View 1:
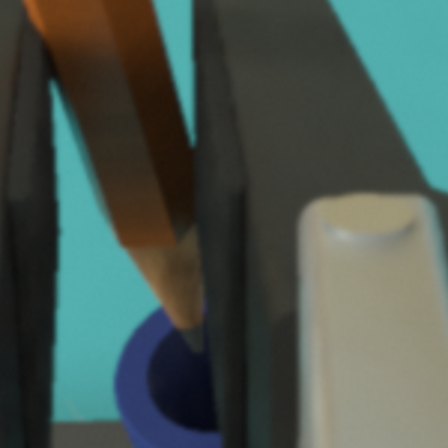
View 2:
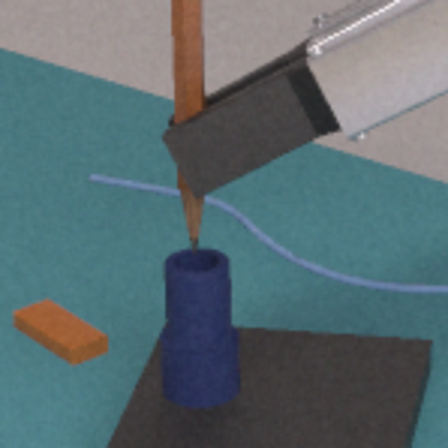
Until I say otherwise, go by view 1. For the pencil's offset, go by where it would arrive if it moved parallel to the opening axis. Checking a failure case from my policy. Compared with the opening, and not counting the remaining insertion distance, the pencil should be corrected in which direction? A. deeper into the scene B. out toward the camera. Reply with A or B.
B
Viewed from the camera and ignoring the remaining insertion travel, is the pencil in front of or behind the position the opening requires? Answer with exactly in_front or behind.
behind
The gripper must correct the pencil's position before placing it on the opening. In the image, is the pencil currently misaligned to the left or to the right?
To the left
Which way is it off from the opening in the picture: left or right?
Left
